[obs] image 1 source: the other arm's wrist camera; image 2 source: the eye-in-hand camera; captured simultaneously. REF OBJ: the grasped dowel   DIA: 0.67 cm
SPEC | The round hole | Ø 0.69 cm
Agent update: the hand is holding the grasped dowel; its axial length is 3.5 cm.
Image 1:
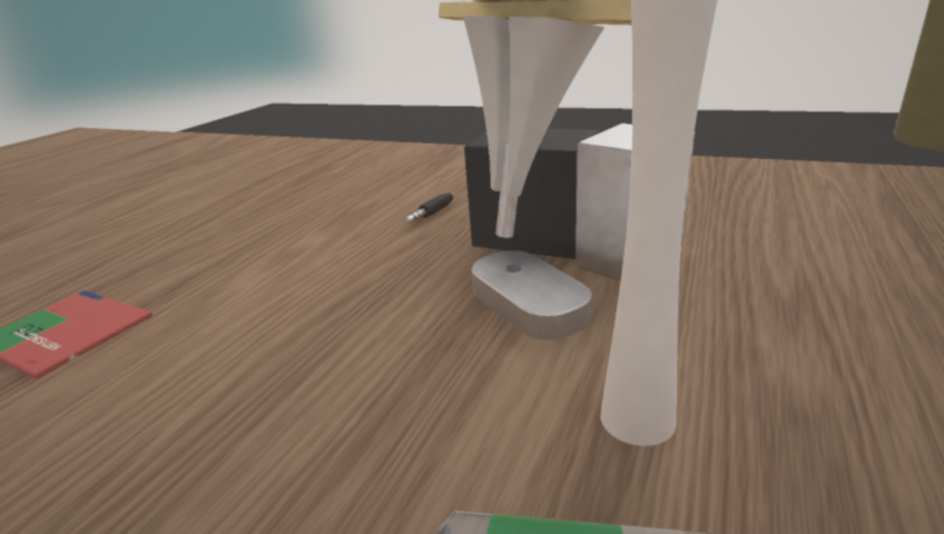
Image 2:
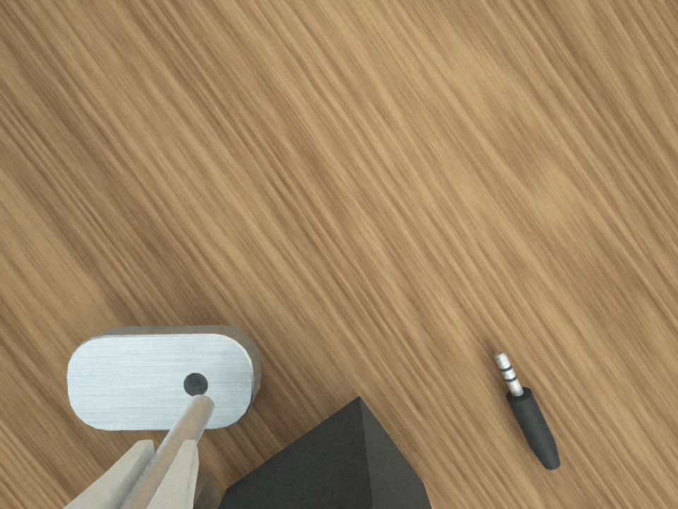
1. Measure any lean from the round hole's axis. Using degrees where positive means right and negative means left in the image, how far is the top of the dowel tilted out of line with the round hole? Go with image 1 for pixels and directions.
9°

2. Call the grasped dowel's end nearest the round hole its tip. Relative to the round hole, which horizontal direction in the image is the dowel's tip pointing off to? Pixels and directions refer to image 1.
Left

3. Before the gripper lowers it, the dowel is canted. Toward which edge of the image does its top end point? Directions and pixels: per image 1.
Right

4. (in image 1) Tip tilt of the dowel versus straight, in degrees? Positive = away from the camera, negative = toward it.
-5°

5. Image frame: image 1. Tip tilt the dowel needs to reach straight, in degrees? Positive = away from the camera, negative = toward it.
+5°

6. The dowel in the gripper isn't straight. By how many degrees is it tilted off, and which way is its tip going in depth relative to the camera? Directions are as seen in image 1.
5°, tip toward the camera

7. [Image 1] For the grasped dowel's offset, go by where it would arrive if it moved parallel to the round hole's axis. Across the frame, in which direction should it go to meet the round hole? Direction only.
right

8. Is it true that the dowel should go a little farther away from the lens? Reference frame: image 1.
No
